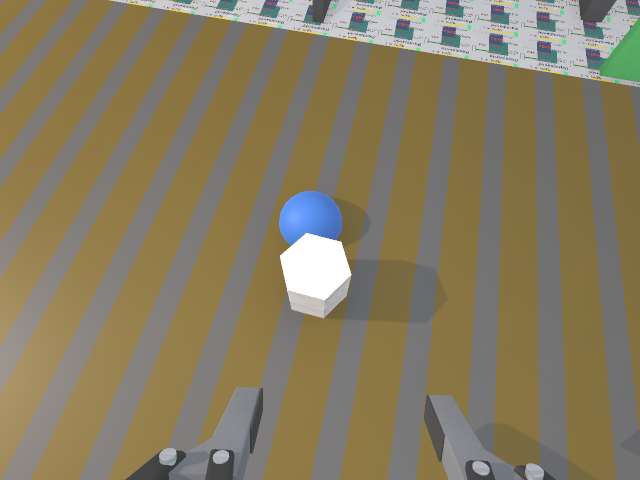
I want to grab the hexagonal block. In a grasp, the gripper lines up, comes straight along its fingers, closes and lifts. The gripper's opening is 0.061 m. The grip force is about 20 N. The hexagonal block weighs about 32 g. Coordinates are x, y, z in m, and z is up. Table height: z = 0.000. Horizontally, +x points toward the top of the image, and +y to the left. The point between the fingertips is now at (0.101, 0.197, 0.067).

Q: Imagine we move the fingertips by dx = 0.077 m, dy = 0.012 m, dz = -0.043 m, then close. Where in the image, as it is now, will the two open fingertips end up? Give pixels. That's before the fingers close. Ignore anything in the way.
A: (258, 256) and (367, 260)

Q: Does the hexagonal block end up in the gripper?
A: Yes
